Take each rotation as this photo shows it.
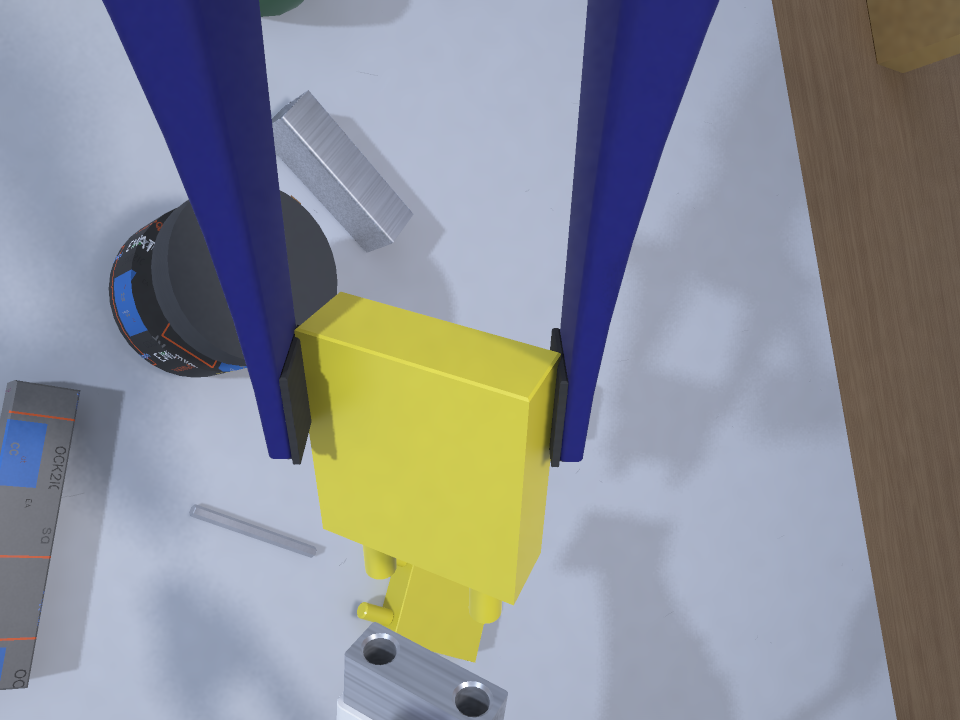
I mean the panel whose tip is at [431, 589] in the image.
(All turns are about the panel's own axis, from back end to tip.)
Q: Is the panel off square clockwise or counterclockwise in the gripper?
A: clockwise

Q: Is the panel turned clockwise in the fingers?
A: yes
